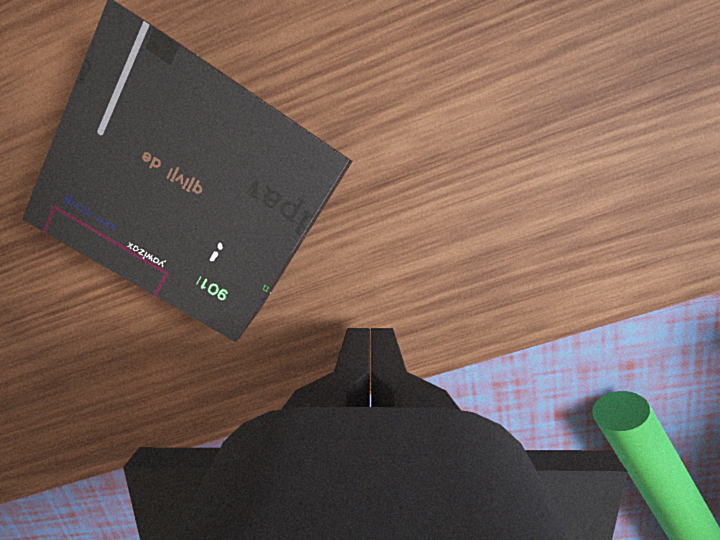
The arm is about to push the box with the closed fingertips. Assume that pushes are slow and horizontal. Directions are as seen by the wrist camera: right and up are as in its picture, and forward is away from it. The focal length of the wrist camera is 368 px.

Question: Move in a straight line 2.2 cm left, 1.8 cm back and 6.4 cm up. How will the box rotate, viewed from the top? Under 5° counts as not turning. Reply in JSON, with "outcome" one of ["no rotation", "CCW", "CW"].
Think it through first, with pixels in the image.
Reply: The push goes from (370, 358) to (298, 156).
In the image, it goes mostly up.
The center of mass is at (200, 187). Projected to the push's height, it's at (193, 188).
The push's line passes right of the center of mass.
Pushing up, right of the center of mass, turns it counterclockwise.
Answer: {"outcome": "CCW"}

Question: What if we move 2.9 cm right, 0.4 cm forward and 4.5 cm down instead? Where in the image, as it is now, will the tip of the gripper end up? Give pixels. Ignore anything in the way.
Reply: (452, 483)

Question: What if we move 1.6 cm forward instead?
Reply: (369, 348)
